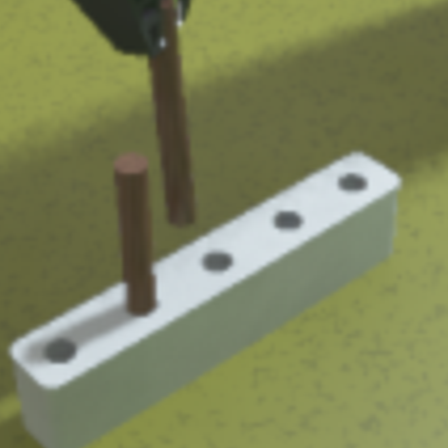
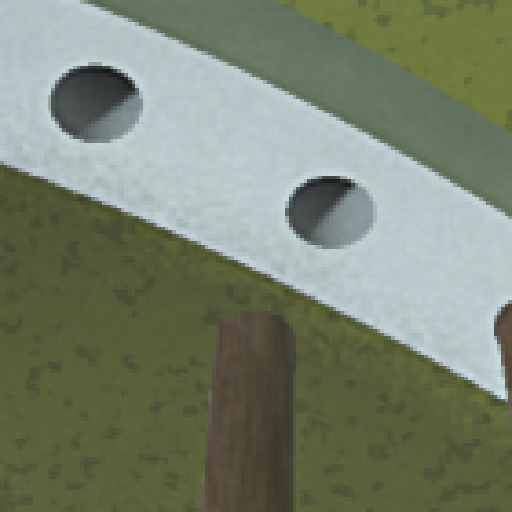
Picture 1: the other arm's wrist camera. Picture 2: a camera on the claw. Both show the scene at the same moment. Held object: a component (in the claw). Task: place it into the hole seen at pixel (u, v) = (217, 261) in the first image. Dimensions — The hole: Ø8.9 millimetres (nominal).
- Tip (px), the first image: [182, 217]
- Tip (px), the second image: [255, 340]
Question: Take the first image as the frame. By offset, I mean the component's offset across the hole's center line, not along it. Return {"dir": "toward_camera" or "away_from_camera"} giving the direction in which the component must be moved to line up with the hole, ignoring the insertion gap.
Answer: {"dir": "toward_camera"}
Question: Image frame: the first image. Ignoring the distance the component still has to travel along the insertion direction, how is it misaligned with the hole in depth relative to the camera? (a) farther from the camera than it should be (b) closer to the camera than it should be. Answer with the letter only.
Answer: a
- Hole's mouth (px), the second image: [330, 212]
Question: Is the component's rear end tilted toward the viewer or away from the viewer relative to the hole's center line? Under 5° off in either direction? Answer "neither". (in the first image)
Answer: neither
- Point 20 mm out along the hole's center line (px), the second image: [327, 316]
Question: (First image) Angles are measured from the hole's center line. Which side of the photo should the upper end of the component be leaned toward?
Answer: The right.
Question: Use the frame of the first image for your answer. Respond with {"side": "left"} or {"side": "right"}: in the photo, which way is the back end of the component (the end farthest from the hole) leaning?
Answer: {"side": "left"}
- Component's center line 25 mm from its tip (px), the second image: [247, 506]
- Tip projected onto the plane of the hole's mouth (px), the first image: [183, 235]
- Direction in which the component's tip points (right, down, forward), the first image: [0.14, 0.76, 0.64]
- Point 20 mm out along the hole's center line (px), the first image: [215, 203]
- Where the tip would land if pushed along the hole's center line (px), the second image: [259, 308]
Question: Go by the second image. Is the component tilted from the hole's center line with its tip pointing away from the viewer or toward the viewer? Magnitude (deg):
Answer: Toward, 2°
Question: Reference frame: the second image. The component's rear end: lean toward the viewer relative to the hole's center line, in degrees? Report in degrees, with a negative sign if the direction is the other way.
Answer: -2
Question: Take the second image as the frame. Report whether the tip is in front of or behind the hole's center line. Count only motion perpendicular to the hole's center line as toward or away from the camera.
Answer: Behind
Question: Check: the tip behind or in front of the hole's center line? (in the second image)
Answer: Behind
